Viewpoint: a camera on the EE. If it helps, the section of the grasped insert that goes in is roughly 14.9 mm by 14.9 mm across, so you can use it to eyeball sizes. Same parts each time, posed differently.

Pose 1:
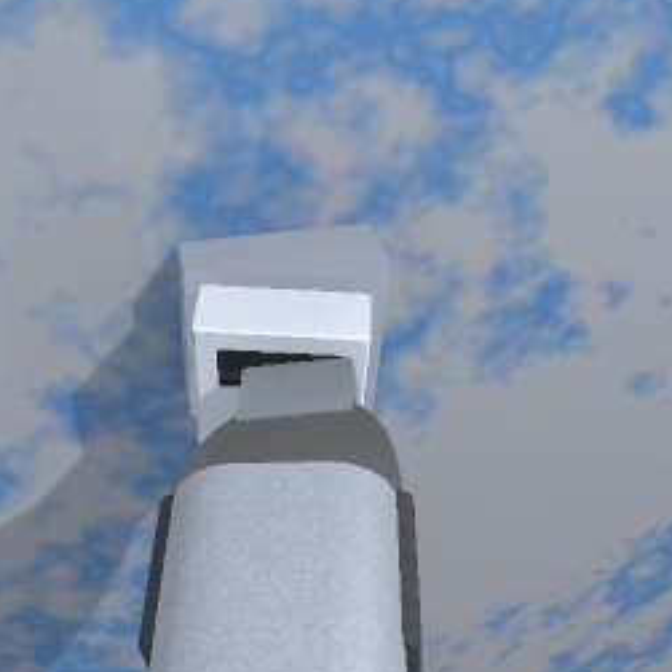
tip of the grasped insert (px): [306, 399]
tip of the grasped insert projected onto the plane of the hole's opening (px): [306, 399]

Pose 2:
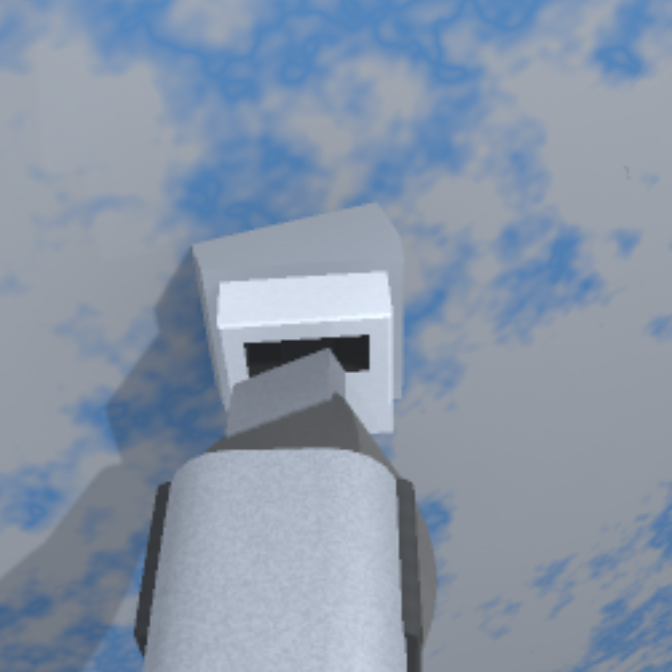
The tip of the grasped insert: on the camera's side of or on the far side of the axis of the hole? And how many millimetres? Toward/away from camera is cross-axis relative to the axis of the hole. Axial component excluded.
0.2 mm to the camera's side
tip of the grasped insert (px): [306, 399]
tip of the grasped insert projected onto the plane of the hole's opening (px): [306, 383]

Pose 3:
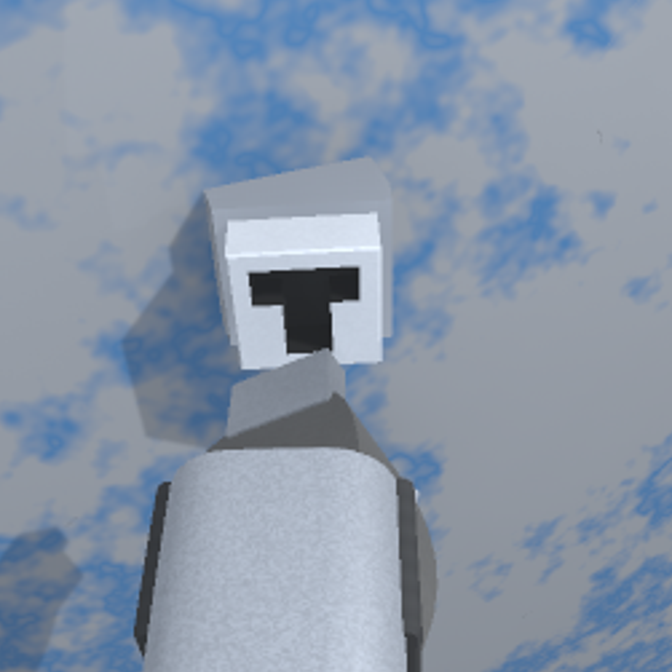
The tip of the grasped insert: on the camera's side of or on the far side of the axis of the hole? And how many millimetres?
2.2 mm to the camera's side
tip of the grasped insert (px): [306, 399]
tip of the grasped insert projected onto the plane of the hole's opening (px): [305, 301]

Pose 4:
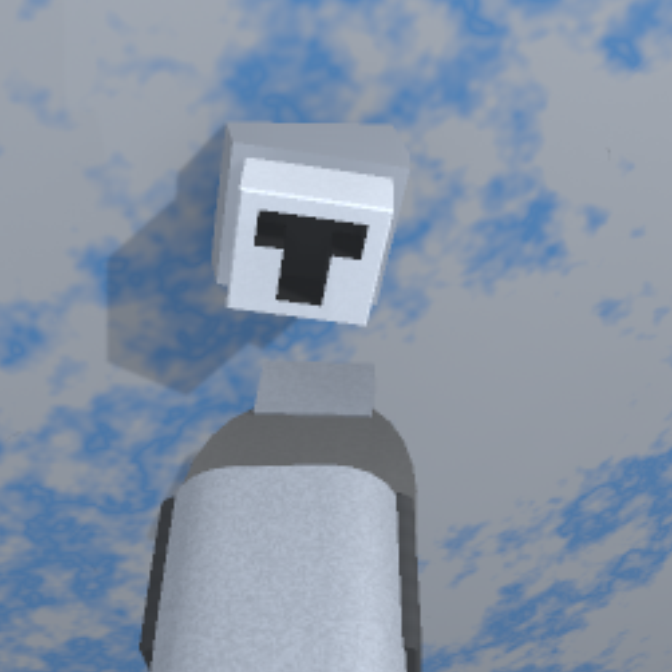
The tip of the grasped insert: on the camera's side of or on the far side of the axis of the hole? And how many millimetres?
3.7 mm to the far side
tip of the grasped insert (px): [322, 400]
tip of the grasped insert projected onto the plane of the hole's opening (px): [327, 281]

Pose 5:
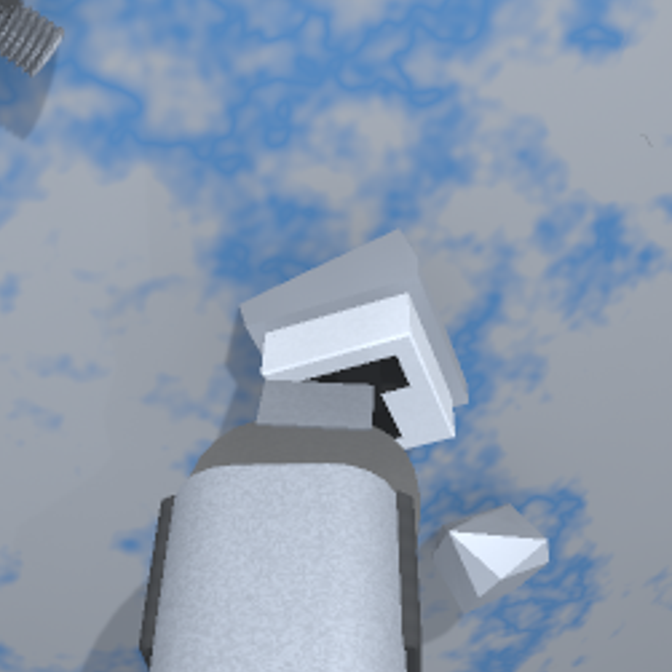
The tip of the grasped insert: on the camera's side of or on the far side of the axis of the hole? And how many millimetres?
6.8 mm to the camera's side
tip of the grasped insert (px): [319, 422]
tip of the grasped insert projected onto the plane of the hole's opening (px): [321, 374]

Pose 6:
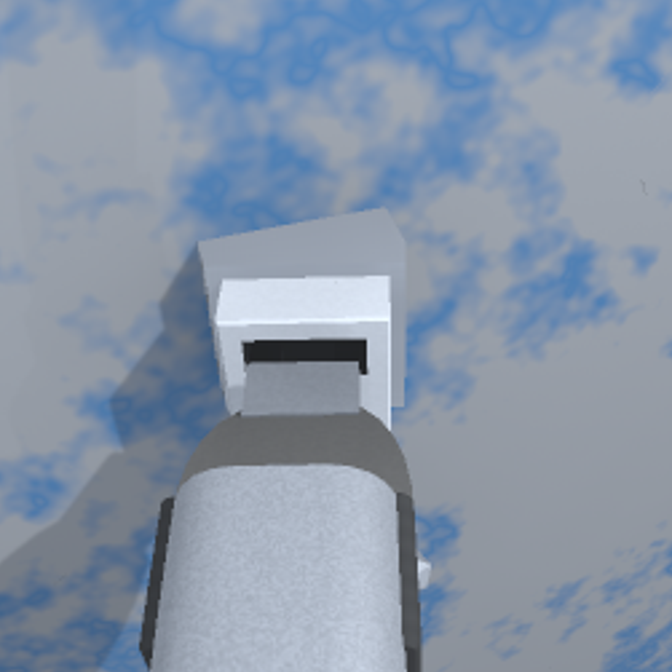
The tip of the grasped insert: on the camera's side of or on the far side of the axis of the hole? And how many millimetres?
0.0 mm
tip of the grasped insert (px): [306, 399]
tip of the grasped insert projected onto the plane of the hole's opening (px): [307, 385]
